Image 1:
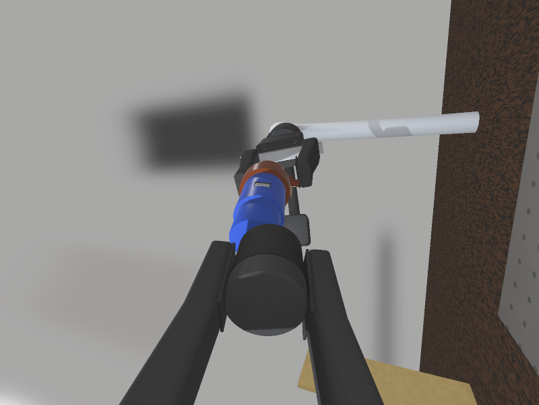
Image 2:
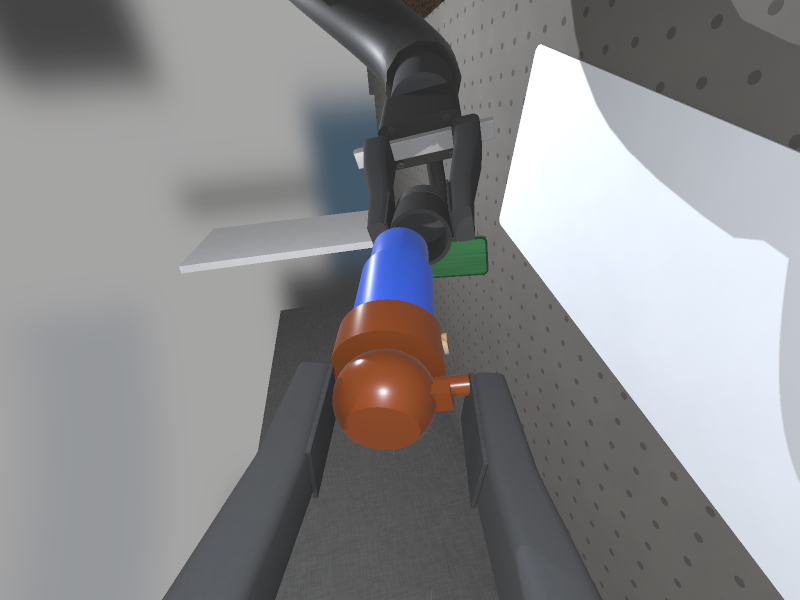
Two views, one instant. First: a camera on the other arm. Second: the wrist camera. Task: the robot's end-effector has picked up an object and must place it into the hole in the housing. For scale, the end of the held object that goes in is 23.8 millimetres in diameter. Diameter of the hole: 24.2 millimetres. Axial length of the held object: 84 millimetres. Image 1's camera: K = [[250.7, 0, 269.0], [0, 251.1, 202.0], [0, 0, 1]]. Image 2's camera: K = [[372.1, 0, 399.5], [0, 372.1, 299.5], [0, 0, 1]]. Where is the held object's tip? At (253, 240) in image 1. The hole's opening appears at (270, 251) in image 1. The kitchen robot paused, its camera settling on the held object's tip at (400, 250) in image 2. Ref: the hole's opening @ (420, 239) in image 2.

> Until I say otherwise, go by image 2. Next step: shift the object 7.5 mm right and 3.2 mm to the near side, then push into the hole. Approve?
No. Swing the object's tail end 3 deg left and 3 deg to the near side, pivoting on its tip. Then make that move, and slide it straight in.

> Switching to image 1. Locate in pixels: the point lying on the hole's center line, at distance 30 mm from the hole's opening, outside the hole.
(272, 220)

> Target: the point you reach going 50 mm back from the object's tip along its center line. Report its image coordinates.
(264, 194)

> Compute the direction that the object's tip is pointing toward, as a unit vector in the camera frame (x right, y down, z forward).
[-0.08, 0.46, -0.89]

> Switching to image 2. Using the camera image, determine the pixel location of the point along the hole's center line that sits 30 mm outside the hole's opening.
(415, 275)

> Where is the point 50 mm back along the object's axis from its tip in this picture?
(391, 333)

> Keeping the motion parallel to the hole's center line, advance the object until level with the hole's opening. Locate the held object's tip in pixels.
(402, 242)

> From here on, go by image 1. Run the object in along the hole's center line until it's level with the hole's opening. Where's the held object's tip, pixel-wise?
(251, 249)

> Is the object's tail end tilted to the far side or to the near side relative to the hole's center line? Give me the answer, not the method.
near side
